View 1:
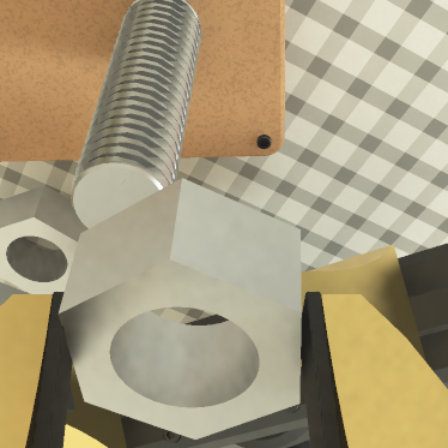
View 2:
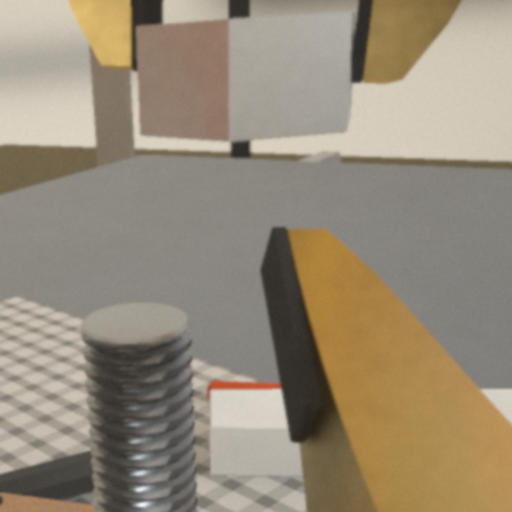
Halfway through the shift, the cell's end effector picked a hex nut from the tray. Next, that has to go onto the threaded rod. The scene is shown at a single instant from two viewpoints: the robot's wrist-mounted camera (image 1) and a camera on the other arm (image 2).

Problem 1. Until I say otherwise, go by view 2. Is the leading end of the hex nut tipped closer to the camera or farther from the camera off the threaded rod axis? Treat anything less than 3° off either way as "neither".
neither
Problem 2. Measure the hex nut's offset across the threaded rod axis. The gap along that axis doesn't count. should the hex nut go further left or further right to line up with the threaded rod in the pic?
further left
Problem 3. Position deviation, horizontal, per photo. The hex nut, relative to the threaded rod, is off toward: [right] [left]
Right
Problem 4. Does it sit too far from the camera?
Yes.
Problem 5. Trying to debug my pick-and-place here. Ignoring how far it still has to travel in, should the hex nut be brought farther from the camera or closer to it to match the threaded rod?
Closer
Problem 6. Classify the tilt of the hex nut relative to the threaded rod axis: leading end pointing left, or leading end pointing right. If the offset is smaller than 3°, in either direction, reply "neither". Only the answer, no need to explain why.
neither
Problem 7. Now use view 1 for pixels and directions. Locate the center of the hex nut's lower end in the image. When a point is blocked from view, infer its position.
(194, 277)
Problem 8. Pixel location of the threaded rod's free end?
(119, 206)
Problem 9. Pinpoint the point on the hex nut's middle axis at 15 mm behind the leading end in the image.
(185, 350)
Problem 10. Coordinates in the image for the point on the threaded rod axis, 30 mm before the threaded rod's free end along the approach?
(92, 320)
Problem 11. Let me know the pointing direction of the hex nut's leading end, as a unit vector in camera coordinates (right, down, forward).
[0.09, -0.75, 0.66]
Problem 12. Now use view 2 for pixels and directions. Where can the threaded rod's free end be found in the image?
(135, 319)
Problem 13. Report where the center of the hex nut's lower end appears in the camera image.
(247, 127)
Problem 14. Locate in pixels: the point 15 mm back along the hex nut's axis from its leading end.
(248, 32)
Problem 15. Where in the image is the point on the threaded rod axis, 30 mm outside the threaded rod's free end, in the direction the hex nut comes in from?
(125, 147)
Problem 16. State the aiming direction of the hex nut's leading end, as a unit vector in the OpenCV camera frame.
[0.06, 0.95, 0.30]
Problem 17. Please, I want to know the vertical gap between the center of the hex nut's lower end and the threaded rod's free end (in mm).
31.2 mm
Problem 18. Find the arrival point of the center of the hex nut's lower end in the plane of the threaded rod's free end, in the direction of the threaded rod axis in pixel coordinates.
(249, 304)
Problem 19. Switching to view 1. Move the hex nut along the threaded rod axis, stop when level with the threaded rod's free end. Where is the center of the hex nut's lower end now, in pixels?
(210, 157)
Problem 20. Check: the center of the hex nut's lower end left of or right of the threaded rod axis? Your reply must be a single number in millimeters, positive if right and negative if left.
14.7
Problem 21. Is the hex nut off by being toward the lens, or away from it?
Toward the lens, 15.2 mm.
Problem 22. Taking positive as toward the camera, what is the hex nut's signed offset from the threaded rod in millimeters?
+15.2 mm
